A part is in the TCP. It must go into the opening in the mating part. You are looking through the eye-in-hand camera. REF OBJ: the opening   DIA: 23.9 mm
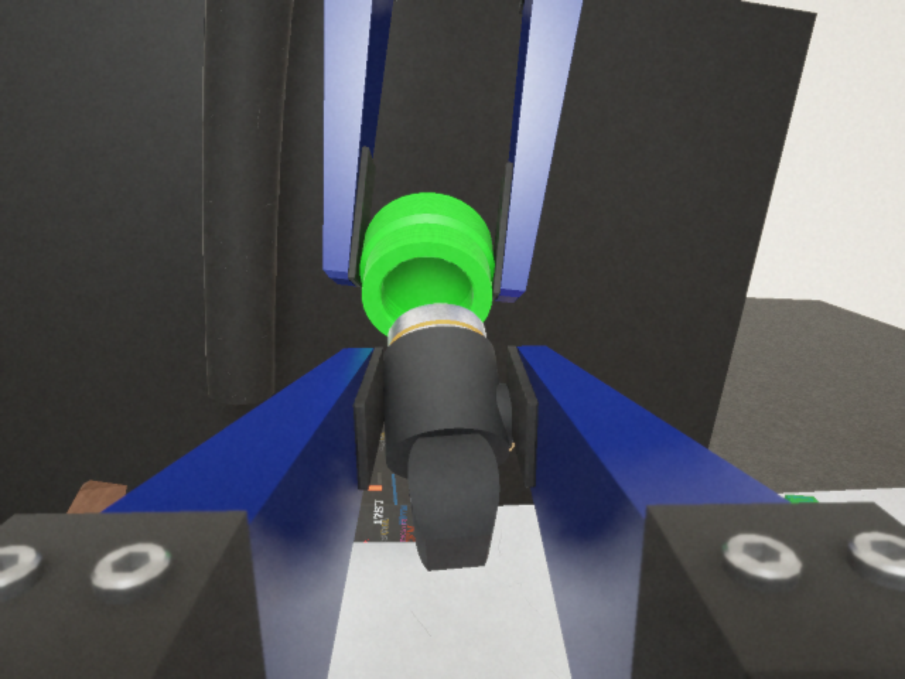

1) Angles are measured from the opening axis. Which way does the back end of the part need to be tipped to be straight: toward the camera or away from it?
The back end needs to be tipped toward the camera.
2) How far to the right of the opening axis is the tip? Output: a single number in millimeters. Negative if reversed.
2.4
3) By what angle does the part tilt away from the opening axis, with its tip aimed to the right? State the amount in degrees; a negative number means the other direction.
-5
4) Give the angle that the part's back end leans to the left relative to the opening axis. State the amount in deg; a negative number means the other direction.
-5
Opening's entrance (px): (427, 298)
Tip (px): (436, 332)
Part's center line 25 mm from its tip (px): (445, 424)
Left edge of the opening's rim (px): (380, 297)
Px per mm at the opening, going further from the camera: 3.1
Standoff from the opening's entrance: 13.7 mm
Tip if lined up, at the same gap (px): (426, 332)
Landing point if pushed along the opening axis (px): (436, 298)
